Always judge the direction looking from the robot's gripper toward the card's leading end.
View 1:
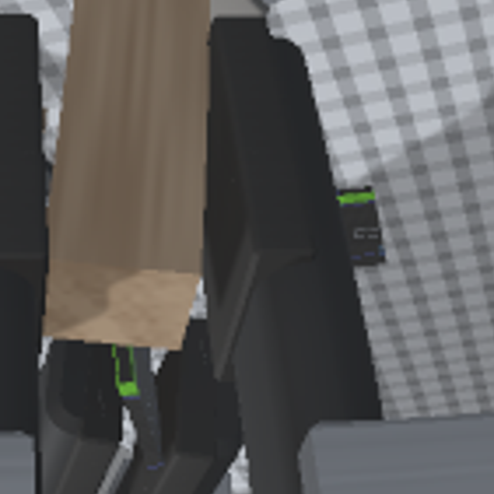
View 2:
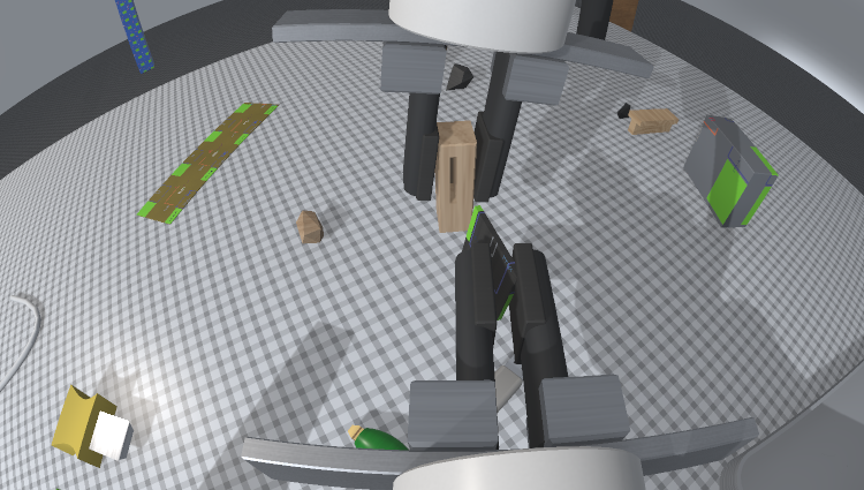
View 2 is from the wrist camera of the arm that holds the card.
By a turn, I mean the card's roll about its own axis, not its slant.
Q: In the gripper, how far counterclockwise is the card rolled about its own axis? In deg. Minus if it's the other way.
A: -11
